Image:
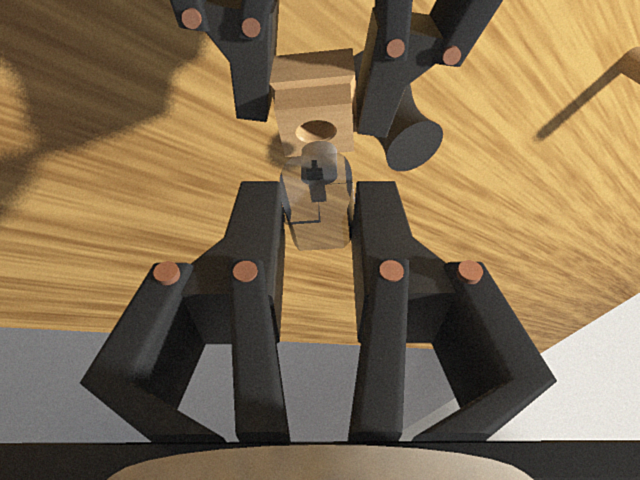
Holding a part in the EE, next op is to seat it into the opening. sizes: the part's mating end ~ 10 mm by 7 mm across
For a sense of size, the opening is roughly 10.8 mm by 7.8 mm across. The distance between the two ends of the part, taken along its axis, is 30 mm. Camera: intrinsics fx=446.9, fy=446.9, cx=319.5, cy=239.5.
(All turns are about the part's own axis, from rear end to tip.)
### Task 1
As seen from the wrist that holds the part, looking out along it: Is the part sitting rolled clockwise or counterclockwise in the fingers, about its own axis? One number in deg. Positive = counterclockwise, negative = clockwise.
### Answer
+6
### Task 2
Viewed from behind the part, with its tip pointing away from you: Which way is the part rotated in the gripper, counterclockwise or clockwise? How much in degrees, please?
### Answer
6° counterclockwise
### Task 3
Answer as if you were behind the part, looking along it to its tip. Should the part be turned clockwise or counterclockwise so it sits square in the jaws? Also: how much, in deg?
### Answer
6° clockwise
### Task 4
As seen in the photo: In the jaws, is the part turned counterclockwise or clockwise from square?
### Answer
Counterclockwise
